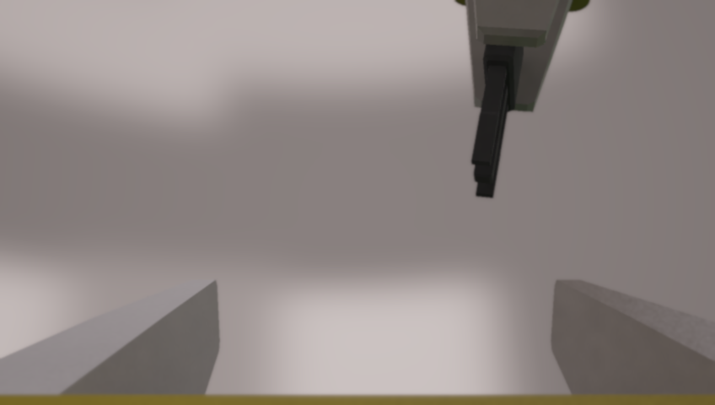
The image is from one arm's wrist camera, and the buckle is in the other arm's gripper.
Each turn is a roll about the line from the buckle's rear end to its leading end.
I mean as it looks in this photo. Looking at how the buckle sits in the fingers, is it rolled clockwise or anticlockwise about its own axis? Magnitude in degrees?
5° anticlockwise

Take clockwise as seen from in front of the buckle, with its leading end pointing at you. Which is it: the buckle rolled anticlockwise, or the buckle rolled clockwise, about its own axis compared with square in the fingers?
Anticlockwise

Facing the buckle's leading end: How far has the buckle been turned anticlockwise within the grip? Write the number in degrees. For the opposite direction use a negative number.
+5

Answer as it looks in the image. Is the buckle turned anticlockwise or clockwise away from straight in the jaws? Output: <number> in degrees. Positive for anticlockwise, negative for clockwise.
+5
